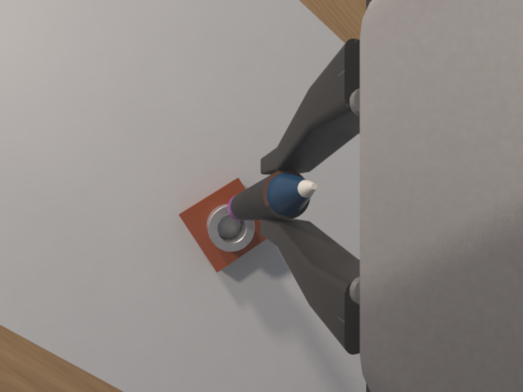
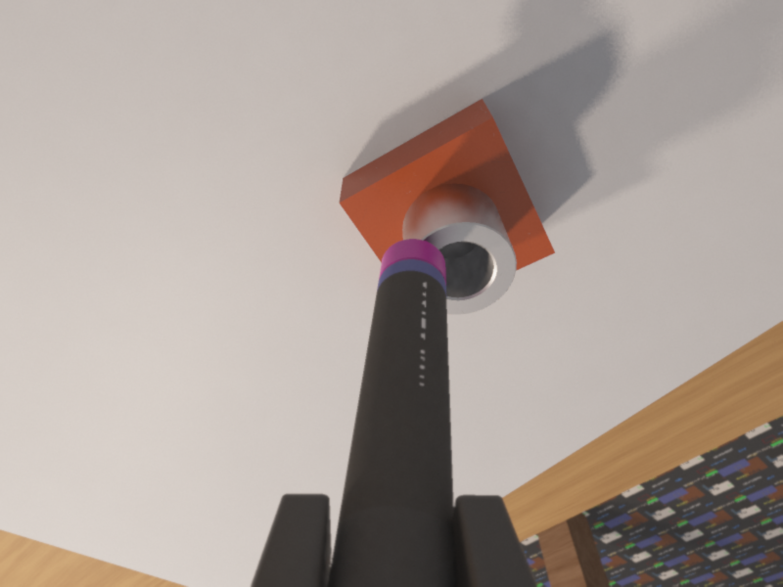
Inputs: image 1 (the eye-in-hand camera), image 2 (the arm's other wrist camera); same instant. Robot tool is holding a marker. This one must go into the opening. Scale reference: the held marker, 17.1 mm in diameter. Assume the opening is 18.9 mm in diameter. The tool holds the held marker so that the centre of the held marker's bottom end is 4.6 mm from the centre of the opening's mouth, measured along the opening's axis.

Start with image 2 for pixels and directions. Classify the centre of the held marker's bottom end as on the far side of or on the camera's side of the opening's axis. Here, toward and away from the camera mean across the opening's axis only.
Camera's side
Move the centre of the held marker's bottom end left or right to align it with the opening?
Right
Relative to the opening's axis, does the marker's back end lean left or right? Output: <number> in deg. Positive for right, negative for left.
-4.5
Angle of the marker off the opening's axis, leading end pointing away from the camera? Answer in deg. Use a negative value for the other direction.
+2.4
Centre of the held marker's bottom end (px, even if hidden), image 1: x=240, y=207
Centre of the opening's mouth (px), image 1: x=231, y=228
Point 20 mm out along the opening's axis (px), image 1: x=236, y=232
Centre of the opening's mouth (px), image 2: x=460, y=272
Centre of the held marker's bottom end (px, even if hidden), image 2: x=413, y=265
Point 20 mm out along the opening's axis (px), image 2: x=471, y=316
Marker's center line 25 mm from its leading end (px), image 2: x=409, y=322
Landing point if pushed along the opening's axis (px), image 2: x=412, y=256
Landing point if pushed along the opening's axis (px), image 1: x=239, y=207
